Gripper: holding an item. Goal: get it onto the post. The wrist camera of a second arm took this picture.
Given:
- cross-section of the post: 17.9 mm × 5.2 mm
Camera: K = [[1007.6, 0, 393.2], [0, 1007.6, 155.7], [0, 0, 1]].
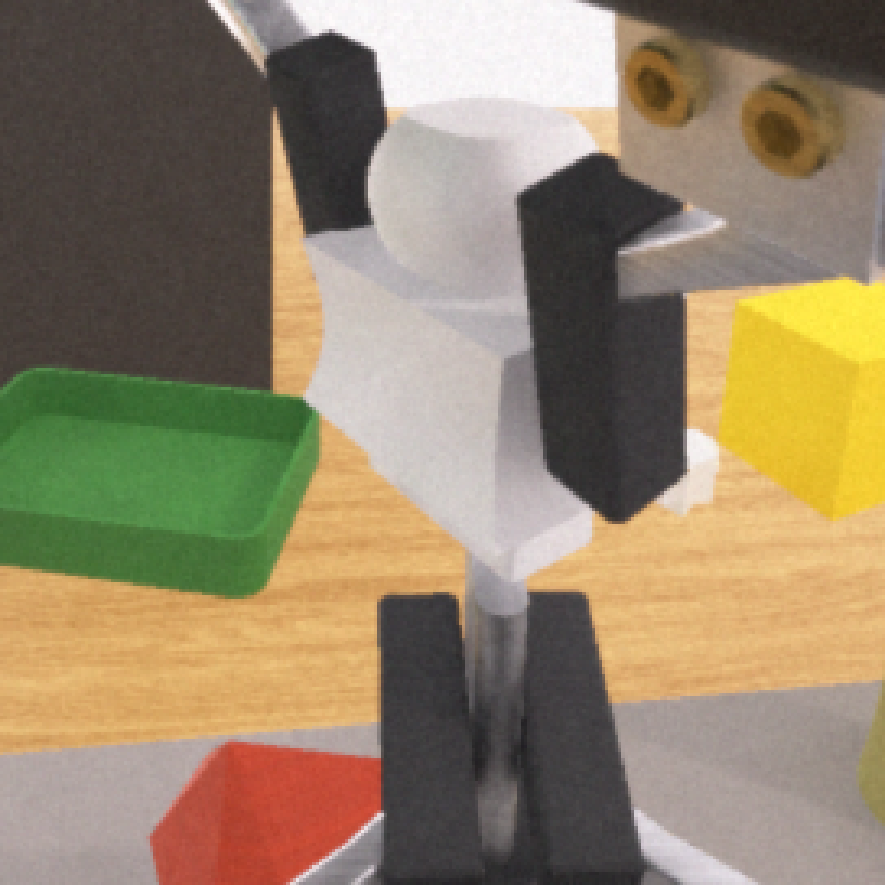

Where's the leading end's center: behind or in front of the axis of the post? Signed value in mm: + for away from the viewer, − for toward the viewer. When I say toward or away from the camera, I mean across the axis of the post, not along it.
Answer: 1
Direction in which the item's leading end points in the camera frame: [-0.01, 0.96, 0.29]
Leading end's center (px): [473, 501]
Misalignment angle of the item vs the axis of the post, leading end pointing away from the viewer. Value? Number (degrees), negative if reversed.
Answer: 0.9
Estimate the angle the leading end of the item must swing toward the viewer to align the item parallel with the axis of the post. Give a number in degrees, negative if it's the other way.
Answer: 0.9
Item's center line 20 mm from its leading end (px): [480, 328]
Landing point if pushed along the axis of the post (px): [471, 548]
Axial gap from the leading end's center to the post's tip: 6 mm
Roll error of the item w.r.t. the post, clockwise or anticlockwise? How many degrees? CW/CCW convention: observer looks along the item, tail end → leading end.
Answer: Anticlockwise, 36.0°
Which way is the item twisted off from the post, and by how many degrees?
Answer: Counterclockwise, 36.0°
